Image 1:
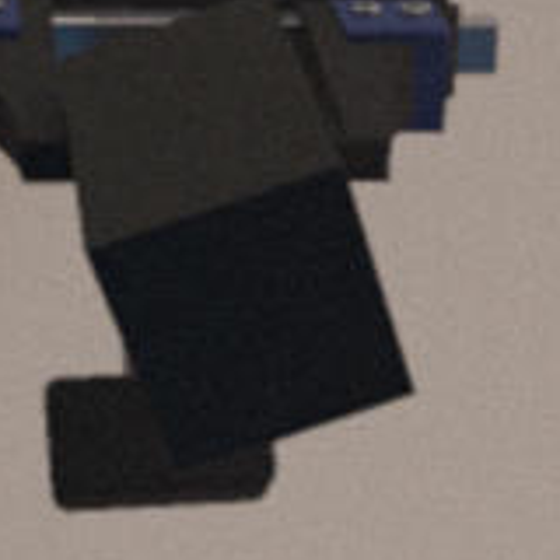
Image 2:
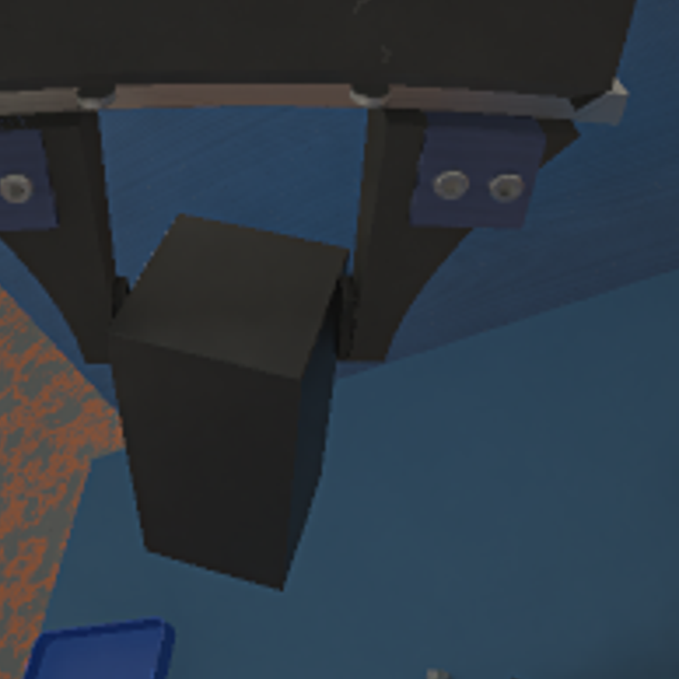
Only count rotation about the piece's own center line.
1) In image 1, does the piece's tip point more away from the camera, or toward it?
Toward

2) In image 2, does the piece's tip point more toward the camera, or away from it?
Away

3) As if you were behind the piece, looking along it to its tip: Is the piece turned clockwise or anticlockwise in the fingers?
Clockwise

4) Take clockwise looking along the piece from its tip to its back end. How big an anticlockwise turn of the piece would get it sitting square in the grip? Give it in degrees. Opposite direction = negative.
-19
